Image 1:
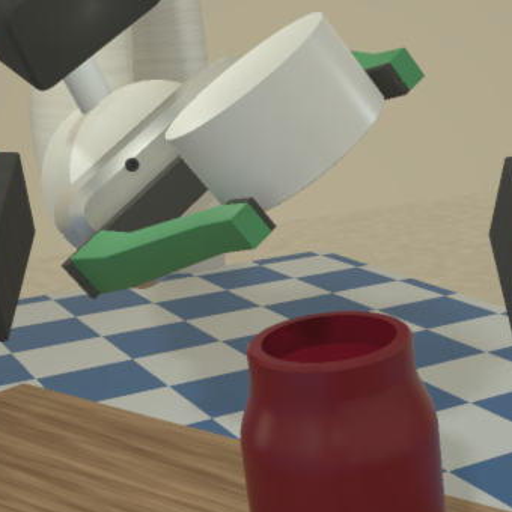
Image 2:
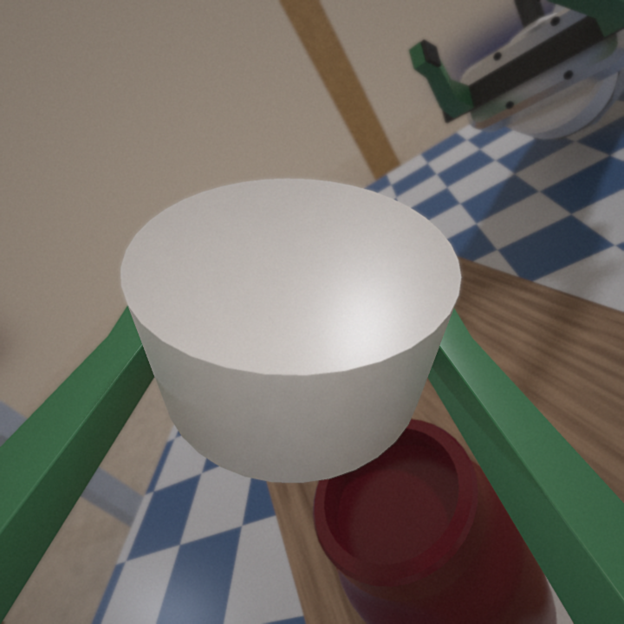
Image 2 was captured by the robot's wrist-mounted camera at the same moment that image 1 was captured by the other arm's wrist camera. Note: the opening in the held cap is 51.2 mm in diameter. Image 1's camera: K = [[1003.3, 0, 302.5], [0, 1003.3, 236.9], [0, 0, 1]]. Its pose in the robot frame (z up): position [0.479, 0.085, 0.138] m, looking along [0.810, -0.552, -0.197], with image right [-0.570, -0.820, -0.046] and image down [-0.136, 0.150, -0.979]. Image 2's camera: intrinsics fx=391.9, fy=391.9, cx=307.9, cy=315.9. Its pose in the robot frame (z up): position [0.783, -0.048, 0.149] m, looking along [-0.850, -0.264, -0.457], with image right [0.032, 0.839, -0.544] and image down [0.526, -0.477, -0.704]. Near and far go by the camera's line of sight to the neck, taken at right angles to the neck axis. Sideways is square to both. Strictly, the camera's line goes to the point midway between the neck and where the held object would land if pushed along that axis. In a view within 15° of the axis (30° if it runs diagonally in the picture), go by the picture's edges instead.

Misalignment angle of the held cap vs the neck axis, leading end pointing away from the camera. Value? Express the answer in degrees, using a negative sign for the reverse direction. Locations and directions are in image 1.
8
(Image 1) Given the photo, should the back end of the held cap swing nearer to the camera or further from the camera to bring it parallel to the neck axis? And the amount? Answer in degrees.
Further, 8°
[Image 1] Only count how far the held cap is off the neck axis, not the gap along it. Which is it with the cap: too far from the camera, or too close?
Too far from the camera, 1.0 mm.
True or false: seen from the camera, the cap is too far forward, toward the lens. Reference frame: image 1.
False
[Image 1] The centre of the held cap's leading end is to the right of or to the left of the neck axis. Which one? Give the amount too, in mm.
Left, 1.0 mm
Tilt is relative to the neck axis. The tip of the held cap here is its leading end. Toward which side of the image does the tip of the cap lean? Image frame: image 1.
Right
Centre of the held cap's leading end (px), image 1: (305, 154)
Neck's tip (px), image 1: (328, 337)
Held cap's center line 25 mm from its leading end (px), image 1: (251, 86)
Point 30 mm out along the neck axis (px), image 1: (318, 240)
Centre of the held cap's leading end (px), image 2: (293, 359)
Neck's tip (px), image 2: (386, 487)
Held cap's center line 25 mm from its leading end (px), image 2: (293, 266)
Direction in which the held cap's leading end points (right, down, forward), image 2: [-0.03, 0.73, 0.68]
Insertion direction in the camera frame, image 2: [0.48, 0.74, 0.48]
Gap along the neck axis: 55.4 mm
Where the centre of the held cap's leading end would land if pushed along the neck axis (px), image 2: (388, 491)
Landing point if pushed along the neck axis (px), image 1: (325, 336)
